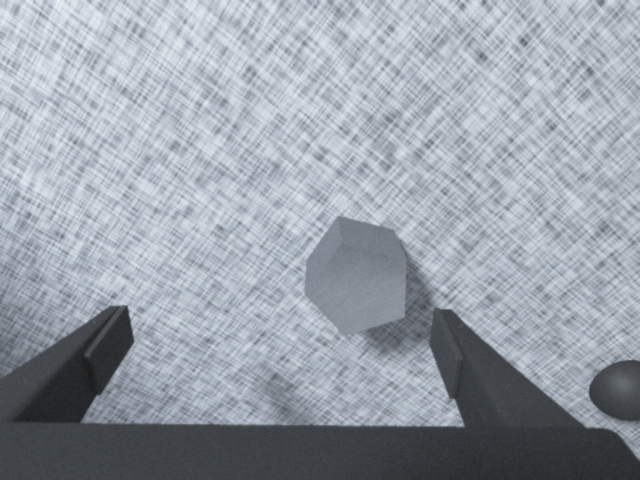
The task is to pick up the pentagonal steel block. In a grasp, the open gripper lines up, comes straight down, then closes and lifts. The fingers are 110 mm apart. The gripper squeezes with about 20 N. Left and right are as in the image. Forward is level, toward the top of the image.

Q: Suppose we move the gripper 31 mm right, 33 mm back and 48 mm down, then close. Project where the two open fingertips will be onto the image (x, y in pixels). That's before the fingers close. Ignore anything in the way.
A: (243, 324) and (462, 326)

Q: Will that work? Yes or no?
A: No
